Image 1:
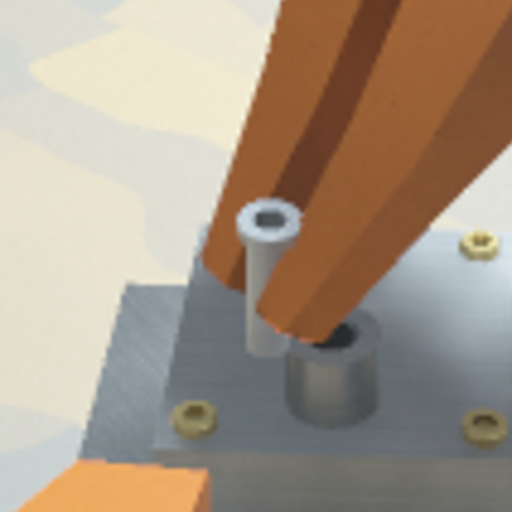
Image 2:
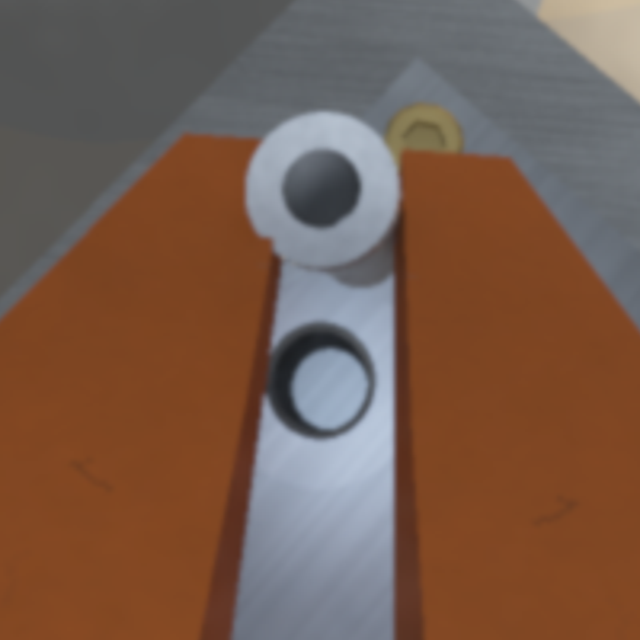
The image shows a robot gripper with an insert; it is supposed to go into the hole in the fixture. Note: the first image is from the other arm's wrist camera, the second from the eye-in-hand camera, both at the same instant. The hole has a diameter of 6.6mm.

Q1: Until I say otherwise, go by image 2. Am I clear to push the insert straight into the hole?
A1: Not yet. Tilt the insert's tail end 5.2° right, pivoting on its tip. Shift the insert 2.9 mm left and 9.1 mm down in the image. Then push it straight in.
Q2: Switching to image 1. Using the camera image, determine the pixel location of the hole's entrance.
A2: [331, 333]
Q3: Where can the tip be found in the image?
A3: [267, 342]
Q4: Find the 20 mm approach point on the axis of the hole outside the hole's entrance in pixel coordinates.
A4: [329, 216]
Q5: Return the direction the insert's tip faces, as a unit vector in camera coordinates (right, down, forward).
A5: [-0.07, 0.77, 0.64]
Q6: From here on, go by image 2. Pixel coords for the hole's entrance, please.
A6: [320, 379]
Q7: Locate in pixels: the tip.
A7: [360, 243]
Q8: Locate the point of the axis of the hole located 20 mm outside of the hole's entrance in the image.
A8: [306, 367]
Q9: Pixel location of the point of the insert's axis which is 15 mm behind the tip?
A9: [336, 208]
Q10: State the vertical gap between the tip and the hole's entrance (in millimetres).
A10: 1.3
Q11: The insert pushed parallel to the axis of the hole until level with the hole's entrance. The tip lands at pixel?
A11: [360, 245]
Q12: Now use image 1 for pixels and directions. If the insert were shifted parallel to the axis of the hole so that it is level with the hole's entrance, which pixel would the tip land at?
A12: [268, 349]
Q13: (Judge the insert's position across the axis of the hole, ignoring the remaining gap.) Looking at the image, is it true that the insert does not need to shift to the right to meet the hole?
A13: No
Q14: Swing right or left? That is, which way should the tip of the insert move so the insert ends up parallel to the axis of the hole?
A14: Right
